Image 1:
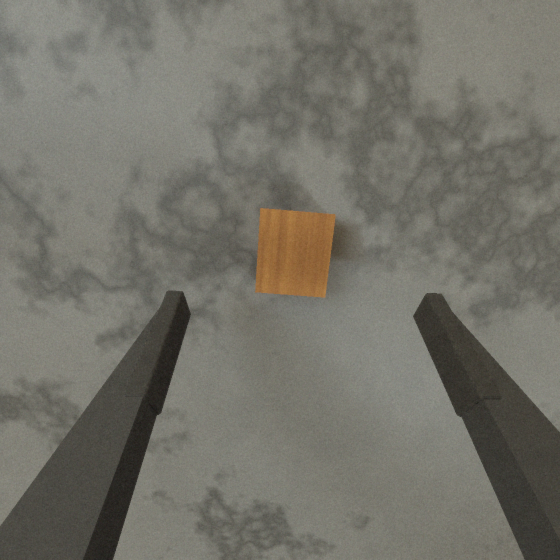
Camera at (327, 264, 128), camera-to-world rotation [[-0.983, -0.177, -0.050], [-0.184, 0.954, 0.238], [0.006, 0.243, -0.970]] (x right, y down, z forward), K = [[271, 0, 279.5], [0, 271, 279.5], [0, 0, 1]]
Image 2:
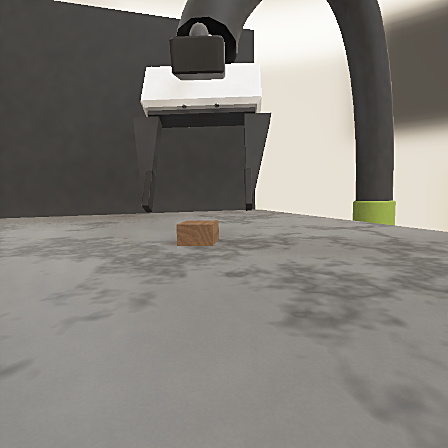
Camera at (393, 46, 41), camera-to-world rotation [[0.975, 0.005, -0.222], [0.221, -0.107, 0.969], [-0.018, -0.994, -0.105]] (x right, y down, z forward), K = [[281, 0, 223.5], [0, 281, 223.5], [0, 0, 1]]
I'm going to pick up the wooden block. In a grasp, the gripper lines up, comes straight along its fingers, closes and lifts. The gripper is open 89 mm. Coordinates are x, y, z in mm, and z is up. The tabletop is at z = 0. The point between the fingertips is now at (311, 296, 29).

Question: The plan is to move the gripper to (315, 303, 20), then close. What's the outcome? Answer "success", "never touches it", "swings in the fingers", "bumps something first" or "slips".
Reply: never touches it
